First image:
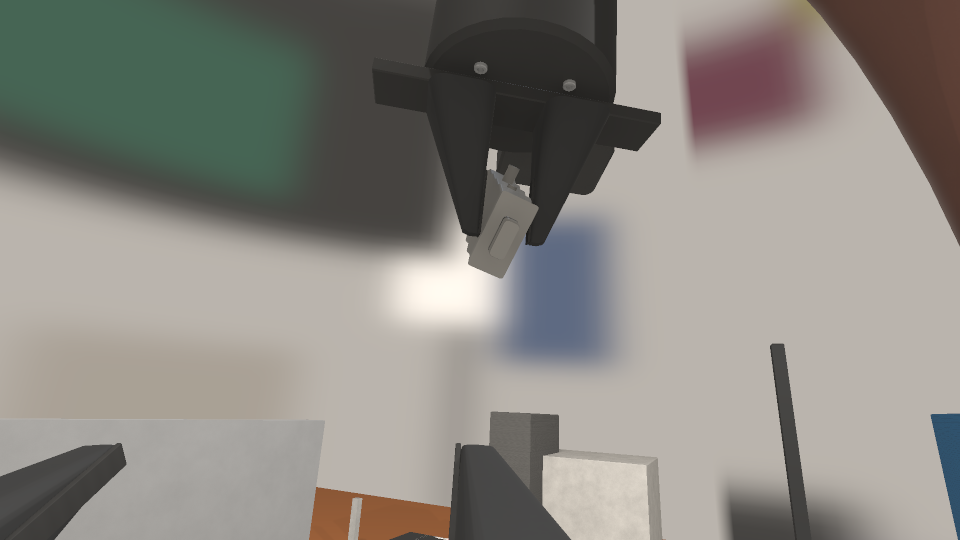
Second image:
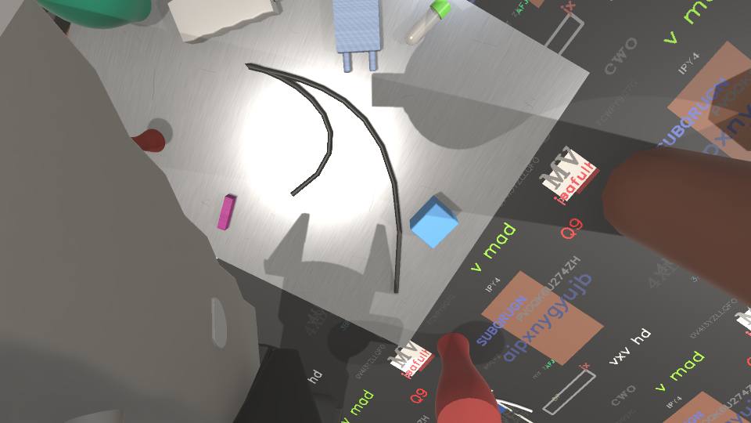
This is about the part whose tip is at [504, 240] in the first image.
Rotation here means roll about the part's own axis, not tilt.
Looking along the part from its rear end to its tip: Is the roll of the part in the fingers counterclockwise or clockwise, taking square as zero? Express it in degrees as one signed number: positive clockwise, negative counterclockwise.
-15
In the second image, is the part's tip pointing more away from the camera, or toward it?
away
